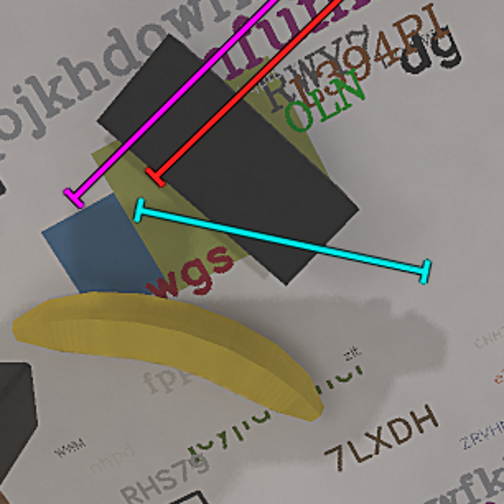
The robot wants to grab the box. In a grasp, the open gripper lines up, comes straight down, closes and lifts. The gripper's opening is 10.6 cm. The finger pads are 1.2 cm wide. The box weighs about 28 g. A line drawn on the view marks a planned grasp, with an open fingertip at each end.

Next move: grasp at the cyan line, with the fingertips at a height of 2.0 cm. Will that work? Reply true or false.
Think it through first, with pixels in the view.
Open fingertips: [139, 210] and [425, 271]
Way in: clear.
The fingers overlap it by 1.9 cm from their tips.
They meet a corner or a slope.
That's too steep for friction to hold.
Answer: false
